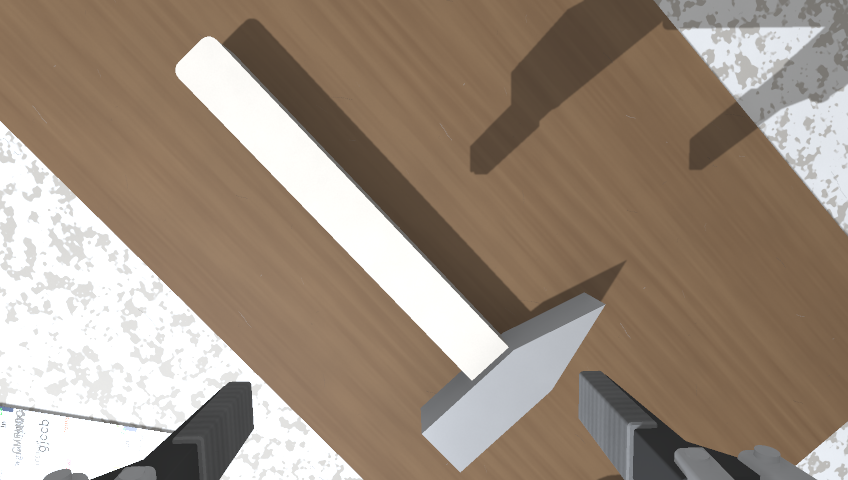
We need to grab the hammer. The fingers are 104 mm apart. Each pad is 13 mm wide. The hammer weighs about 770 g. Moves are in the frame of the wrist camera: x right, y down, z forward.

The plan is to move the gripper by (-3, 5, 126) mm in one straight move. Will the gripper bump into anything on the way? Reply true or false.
true

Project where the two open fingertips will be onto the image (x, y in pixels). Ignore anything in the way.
(326, 337) and (502, 332)

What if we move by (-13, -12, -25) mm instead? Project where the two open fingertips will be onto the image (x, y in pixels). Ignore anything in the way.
(169, 393) and (562, 381)

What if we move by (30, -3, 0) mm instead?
(348, 394) and (672, 384)
